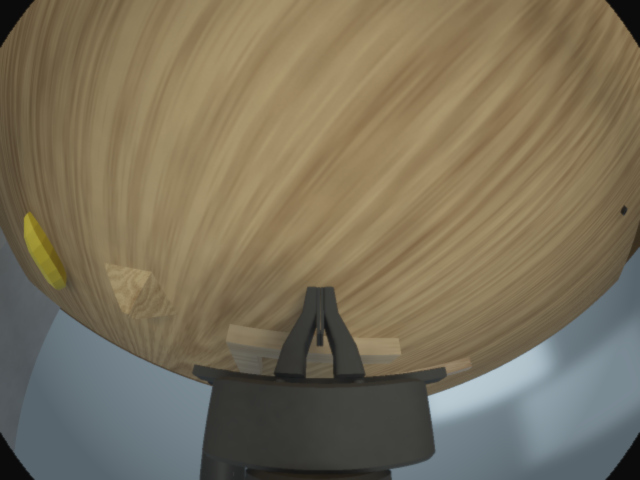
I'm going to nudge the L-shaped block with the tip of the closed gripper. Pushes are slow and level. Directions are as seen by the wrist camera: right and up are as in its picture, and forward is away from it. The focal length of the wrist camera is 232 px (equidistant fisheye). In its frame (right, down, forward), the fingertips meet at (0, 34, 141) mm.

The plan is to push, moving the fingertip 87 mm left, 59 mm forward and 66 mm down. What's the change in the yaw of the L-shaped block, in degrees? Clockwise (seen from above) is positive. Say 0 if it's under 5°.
-22
